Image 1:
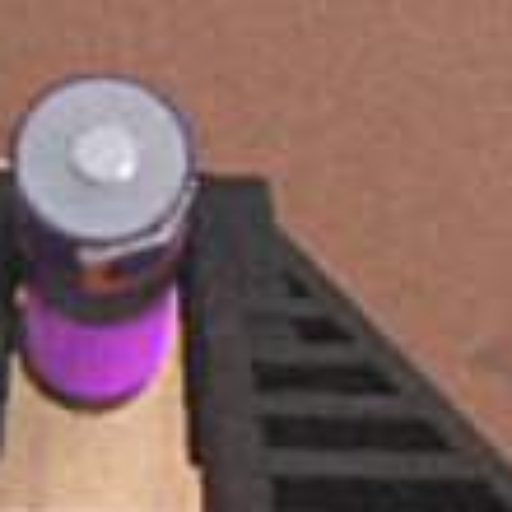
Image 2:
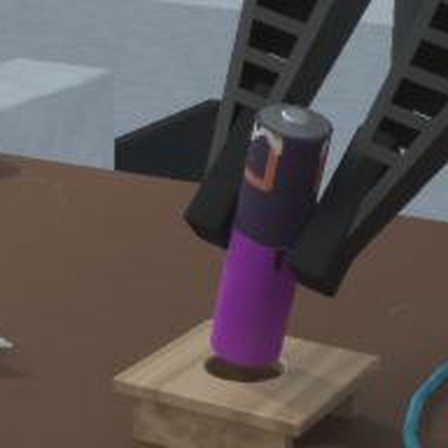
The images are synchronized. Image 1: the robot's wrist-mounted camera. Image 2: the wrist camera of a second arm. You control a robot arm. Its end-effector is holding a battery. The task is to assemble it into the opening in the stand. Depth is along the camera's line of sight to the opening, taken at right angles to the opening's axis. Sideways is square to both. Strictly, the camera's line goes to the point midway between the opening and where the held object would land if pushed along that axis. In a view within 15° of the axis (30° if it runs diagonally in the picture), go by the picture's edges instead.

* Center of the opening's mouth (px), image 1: (87, 337)
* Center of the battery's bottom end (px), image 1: (97, 329)
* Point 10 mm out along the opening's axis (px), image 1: (111, 324)
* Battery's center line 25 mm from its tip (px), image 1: (99, 255)
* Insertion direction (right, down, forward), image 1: [-0.26, 0.21, 0.94]
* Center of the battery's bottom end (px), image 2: (245, 346)
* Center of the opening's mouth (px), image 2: (245, 365)
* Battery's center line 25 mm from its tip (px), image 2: (269, 237)
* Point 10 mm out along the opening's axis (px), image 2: (246, 317)
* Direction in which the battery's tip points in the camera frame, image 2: [-0.19, 0.87, 0.45]
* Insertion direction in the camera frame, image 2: [-0.03, 0.97, 0.25]
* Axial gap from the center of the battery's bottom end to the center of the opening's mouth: 4 mm
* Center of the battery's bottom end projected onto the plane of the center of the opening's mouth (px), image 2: (244, 366)
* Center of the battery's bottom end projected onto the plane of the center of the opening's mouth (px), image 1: (87, 334)
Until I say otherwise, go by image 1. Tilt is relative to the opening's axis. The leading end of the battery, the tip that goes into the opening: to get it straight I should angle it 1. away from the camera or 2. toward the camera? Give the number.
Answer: 2
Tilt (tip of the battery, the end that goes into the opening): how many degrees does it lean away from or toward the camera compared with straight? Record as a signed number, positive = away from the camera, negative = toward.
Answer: 8.4°
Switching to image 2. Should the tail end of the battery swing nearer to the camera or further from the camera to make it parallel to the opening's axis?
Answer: Further
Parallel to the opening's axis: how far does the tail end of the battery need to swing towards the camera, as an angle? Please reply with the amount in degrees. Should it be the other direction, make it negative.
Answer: -12.6
